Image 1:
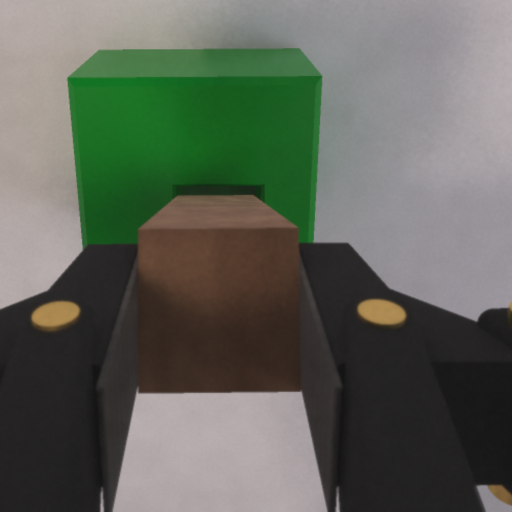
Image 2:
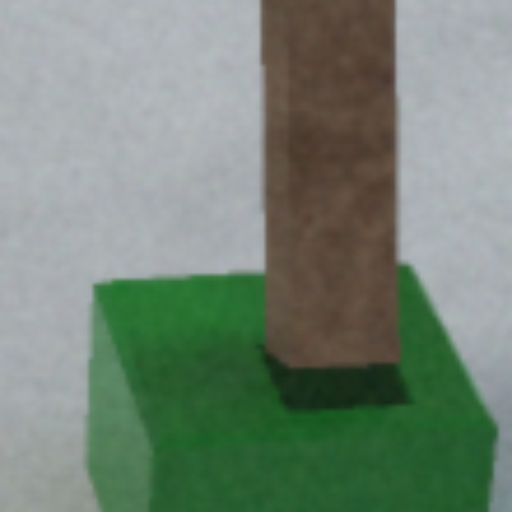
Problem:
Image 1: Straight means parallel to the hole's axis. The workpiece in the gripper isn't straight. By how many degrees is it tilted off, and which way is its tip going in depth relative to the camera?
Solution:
21°, tip away from the camera
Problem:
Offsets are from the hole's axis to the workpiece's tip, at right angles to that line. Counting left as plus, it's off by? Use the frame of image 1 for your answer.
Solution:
1 mm
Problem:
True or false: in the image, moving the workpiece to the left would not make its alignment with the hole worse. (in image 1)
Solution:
False
